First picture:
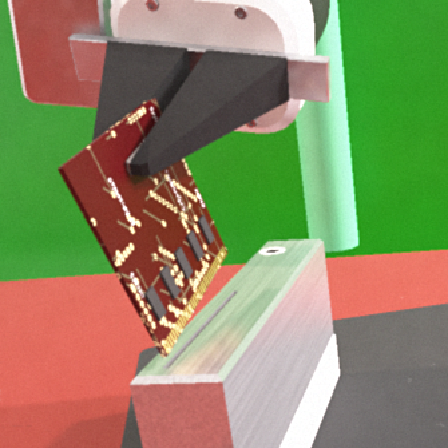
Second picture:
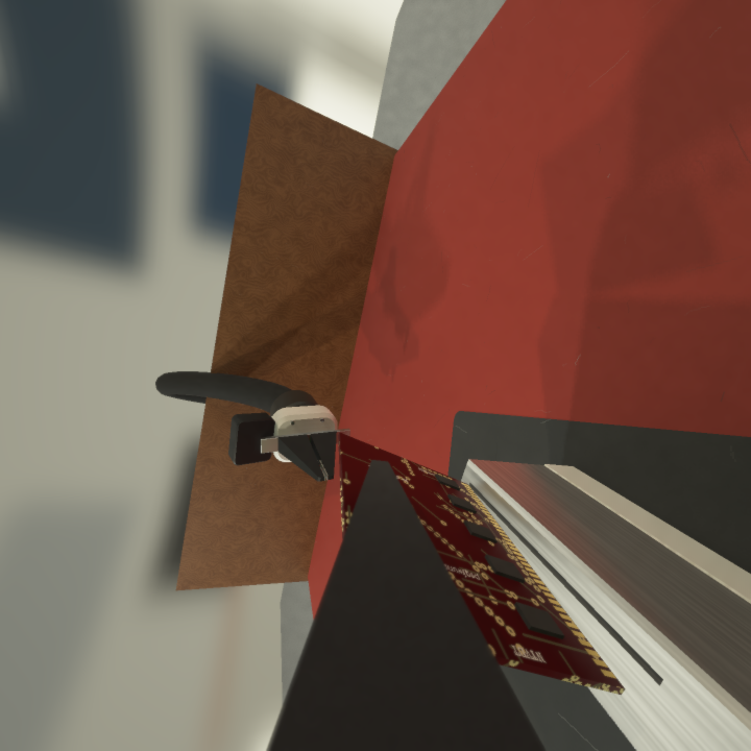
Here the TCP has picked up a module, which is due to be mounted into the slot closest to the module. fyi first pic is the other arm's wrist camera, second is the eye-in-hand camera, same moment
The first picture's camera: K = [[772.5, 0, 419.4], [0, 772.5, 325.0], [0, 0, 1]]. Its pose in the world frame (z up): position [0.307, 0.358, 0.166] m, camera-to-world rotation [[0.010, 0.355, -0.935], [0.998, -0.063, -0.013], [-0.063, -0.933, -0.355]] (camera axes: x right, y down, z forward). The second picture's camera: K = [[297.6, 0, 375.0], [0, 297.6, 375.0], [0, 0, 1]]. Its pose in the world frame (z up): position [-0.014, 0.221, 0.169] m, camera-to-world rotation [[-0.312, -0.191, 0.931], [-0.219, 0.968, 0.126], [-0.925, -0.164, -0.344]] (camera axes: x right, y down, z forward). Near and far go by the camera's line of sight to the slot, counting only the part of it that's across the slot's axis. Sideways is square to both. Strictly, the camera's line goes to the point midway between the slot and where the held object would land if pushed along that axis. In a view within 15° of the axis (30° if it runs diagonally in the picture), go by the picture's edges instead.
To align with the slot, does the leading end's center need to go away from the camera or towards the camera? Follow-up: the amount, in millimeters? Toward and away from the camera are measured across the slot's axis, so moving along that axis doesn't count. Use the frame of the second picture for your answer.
2 mm away
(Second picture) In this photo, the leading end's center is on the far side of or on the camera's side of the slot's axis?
Camera's side
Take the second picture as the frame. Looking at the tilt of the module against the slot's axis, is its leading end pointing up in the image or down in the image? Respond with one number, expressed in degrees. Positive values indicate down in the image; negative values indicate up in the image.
16
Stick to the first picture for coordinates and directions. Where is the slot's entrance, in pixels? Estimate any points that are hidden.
(205, 324)
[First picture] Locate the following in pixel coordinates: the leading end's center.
(199, 299)
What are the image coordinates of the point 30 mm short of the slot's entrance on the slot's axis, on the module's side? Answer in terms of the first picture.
(191, 241)
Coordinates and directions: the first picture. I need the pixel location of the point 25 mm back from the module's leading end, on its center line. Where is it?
(167, 236)
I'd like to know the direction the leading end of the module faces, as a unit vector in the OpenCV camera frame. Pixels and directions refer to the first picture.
[0.29, 0.83, 0.48]
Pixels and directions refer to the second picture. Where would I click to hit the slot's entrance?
(533, 549)
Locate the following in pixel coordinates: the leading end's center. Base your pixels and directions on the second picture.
(516, 550)
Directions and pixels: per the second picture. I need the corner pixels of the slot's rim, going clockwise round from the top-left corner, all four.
(471, 483), (657, 673), (653, 679), (470, 487)
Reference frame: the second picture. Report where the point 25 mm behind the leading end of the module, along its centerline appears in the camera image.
(453, 528)
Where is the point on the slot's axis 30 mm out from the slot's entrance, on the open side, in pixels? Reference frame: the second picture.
(460, 553)
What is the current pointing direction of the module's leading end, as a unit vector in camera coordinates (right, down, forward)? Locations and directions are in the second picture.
[0.89, 0.41, 0.22]
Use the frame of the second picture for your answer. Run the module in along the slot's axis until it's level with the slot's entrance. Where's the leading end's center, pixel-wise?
(536, 549)
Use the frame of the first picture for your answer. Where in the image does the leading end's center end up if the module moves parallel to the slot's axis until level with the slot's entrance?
(203, 323)
